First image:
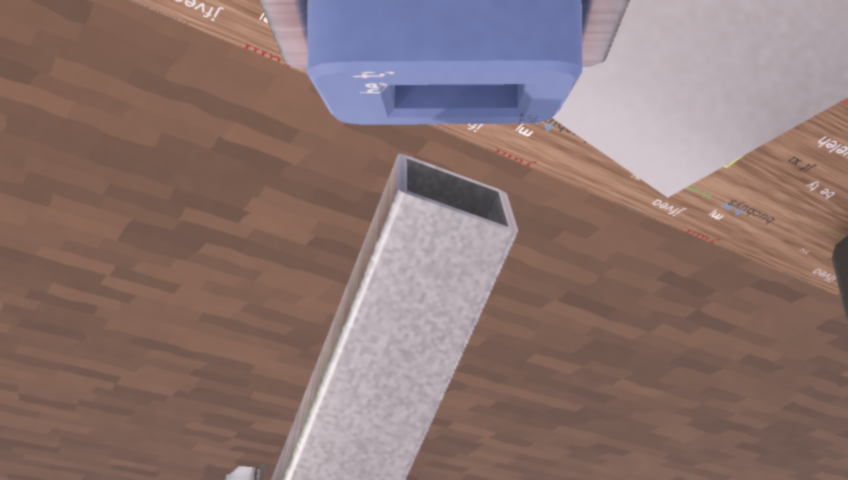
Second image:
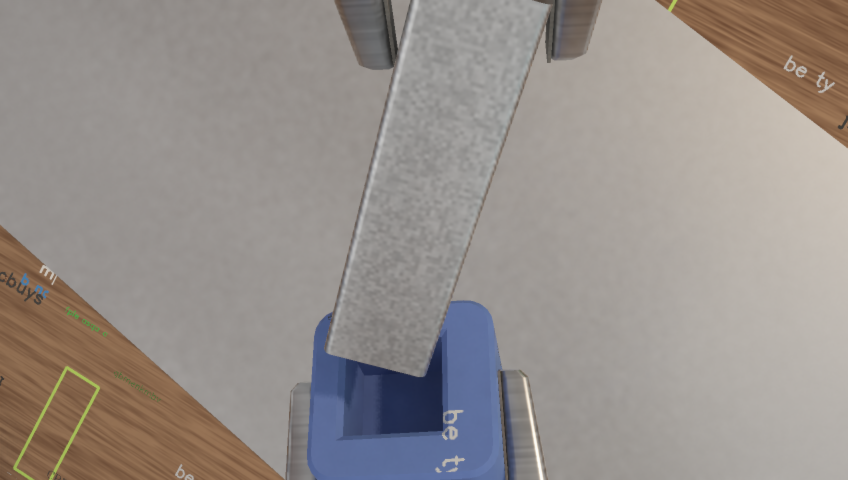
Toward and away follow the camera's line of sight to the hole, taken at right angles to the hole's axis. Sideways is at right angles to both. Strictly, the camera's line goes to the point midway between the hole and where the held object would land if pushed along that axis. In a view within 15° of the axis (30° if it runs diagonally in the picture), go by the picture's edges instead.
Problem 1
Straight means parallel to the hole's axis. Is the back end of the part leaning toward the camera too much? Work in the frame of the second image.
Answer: No

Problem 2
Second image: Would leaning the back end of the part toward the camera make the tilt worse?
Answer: No

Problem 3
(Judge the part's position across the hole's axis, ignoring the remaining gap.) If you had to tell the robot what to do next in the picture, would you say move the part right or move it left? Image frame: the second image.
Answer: I'd say move it left.

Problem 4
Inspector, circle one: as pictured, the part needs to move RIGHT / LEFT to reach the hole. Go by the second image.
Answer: Left

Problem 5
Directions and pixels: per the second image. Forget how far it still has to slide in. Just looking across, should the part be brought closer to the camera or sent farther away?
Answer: closer

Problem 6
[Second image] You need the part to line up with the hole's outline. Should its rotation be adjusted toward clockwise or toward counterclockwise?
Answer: It should be adjusted toward counterclockwise.

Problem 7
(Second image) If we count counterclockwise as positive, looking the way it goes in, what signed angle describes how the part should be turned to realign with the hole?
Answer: 7°

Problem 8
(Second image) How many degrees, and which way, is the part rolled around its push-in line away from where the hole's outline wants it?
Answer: 7° clockwise.

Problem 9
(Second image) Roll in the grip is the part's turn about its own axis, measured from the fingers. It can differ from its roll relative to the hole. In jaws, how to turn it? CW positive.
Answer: -4°

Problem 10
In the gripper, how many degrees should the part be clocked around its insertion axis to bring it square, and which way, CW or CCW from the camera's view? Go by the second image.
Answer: 4° CCW

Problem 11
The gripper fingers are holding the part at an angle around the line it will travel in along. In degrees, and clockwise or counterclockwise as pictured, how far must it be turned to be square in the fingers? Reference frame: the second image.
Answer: 4 degrees, counterclockwise

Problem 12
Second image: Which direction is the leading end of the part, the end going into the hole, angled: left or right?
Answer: left
